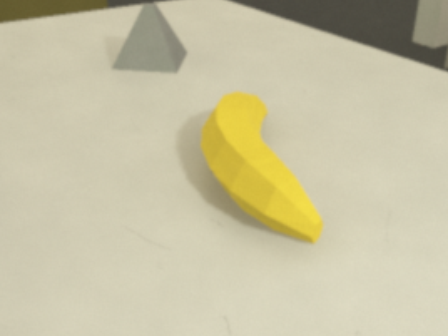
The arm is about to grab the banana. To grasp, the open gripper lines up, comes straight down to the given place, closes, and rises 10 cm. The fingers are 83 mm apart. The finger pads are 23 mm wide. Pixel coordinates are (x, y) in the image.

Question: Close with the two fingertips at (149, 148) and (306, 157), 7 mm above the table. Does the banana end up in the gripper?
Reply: Yes.
